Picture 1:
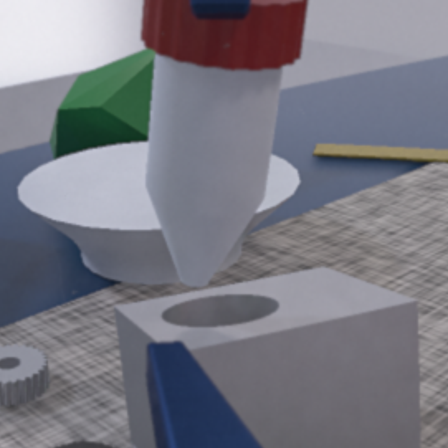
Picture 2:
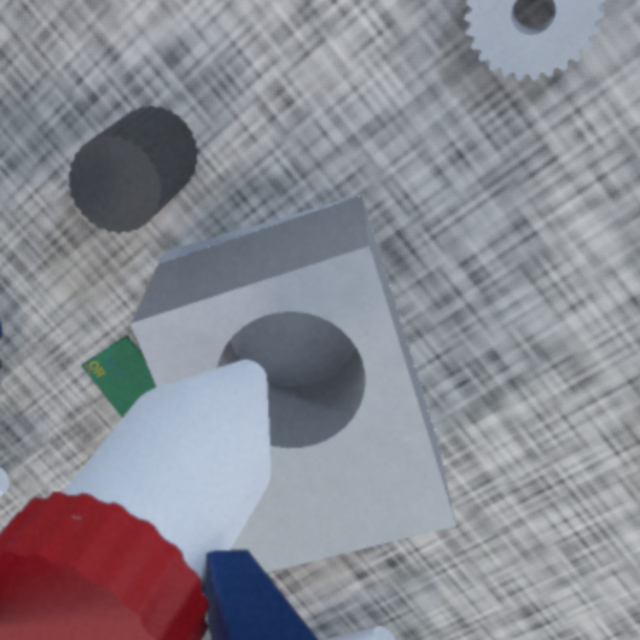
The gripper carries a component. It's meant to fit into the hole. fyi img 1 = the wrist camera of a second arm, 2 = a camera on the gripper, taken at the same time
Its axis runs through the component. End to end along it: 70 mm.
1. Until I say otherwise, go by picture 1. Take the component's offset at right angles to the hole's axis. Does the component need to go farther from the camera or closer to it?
Farther from the camera, by 7.3 mm.
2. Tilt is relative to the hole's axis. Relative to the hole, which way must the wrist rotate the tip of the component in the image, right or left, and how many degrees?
Right, 11 degrees
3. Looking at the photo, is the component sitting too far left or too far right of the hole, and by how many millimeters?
Too far left, 5.5 mm
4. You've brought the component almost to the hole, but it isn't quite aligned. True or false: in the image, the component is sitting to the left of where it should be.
True
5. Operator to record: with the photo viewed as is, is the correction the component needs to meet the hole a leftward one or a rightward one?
Rightward
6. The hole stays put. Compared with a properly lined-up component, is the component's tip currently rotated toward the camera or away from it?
The tip is rotated 19° away from the camera.
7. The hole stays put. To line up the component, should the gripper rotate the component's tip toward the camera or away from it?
Rotate the tip 19° toward the camera.
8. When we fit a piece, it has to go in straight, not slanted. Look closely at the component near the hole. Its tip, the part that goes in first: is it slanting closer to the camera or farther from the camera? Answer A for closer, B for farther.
B
